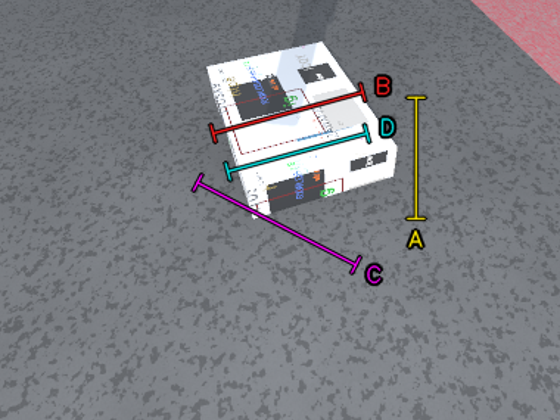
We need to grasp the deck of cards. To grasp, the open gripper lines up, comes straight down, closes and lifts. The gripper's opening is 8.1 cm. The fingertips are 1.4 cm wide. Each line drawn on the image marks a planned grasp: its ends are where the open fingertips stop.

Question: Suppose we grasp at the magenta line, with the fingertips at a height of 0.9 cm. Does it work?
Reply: No
